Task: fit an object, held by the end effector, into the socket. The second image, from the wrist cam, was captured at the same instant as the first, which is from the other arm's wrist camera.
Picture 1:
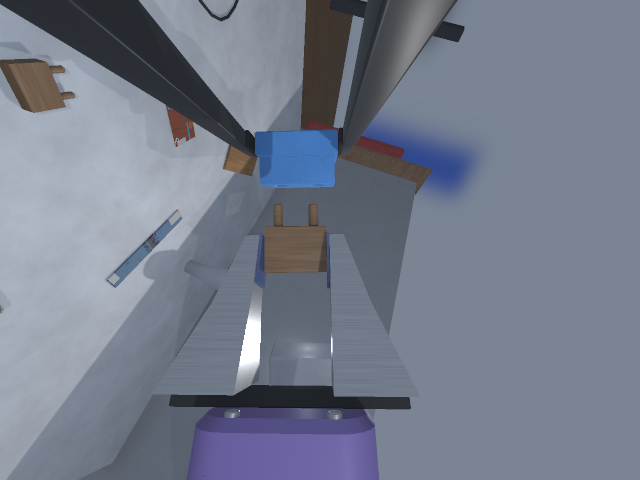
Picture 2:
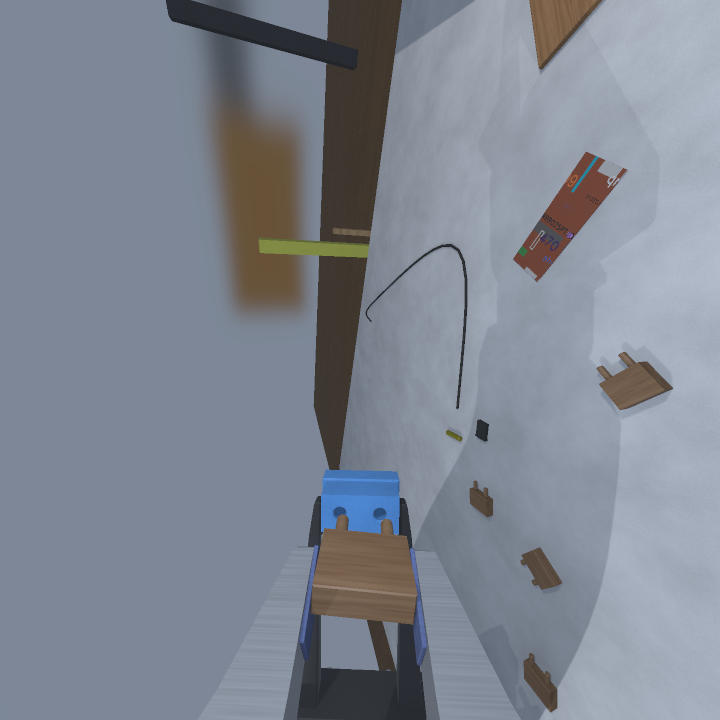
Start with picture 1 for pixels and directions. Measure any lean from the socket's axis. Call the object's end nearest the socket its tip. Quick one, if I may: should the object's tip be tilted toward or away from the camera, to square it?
Toward
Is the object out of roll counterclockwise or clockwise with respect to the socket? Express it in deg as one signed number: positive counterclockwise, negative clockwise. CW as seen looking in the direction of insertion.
-4
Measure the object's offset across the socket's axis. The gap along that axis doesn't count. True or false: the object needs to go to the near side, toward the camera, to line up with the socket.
True
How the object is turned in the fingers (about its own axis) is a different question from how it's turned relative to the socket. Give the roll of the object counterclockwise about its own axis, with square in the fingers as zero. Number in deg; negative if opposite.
-4
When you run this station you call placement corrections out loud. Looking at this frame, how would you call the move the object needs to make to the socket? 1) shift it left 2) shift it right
2
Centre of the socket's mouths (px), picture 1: (299, 185)
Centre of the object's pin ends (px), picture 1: (295, 204)
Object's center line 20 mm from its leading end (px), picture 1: (296, 243)
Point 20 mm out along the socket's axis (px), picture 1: (299, 225)
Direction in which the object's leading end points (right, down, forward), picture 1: [-0.01, -1.00, 0.07]
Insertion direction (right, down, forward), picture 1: [-0.01, -1.00, -0.05]
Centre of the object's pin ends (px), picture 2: (364, 521)
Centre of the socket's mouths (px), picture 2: (360, 514)
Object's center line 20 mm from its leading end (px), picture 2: (364, 563)
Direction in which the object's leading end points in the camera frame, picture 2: [0.03, -0.13, 0.99]
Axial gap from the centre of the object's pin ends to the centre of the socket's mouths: 9.2 mm
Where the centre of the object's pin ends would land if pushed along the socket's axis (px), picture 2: (364, 508)
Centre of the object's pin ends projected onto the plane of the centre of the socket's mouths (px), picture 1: (295, 186)
